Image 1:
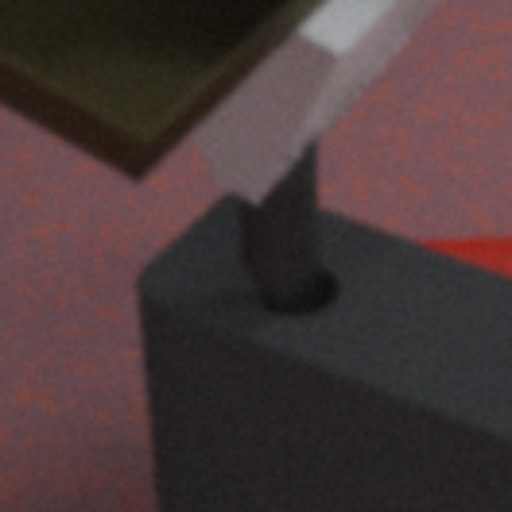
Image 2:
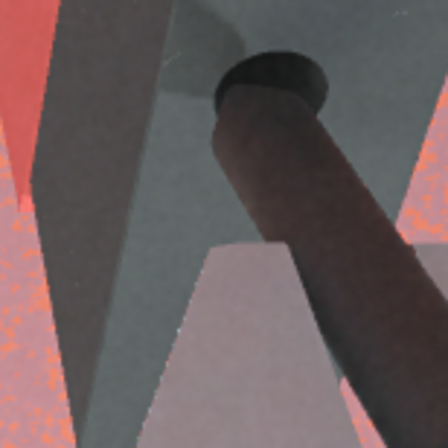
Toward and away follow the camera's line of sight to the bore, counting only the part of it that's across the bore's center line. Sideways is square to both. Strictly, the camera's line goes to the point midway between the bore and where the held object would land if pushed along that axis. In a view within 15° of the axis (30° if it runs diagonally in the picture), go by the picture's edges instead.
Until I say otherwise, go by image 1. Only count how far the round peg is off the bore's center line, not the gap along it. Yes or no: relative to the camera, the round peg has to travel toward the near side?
No

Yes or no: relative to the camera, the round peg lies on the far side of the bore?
No

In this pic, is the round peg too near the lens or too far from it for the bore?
Too near

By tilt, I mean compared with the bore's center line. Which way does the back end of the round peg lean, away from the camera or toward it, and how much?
Away from the camera, 8 degrees.

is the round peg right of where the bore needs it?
no

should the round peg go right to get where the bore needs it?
yes
